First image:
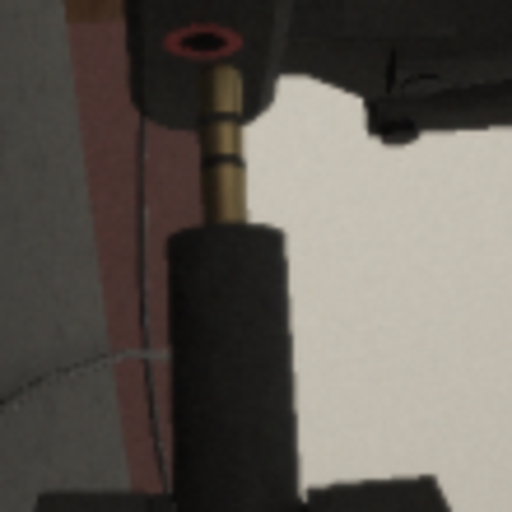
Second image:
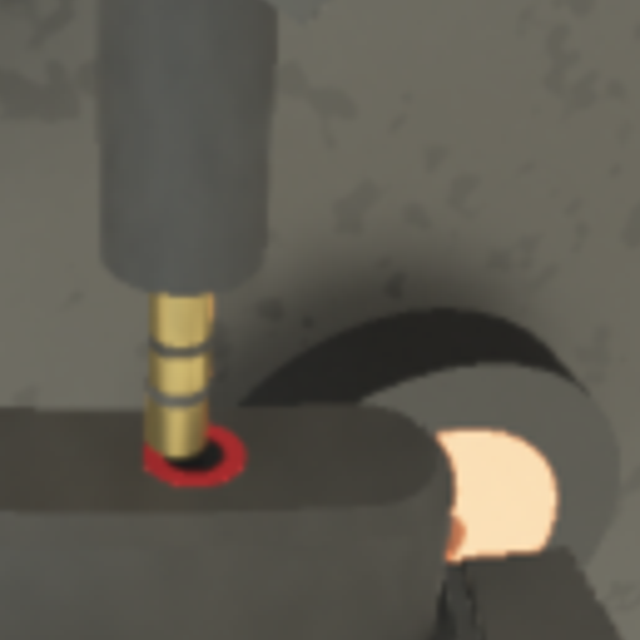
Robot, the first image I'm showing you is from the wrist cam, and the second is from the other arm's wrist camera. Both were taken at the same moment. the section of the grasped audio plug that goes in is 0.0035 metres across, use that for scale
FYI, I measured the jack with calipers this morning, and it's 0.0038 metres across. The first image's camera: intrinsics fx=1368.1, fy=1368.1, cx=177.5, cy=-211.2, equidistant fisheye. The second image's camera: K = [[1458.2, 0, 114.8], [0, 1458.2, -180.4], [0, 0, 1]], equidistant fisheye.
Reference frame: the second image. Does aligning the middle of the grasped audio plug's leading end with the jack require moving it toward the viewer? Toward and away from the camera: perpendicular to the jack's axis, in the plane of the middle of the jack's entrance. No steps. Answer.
No

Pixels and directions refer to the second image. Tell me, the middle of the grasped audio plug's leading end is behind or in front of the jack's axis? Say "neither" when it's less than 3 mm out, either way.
neither

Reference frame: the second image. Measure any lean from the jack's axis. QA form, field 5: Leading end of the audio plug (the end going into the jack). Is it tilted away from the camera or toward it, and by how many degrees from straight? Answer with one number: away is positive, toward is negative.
2°
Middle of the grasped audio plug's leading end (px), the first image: (218, 69)
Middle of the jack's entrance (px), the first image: (203, 42)
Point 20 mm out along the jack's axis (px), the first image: (203, 287)
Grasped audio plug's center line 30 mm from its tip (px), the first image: (235, 448)
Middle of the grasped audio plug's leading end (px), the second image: (176, 443)
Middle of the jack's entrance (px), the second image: (194, 454)
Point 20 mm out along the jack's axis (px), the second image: (203, 167)
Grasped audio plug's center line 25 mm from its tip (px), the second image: (187, 68)
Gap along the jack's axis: 1.9 mm
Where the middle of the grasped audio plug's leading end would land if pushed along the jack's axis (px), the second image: (175, 467)
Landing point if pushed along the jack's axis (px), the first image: (218, 48)
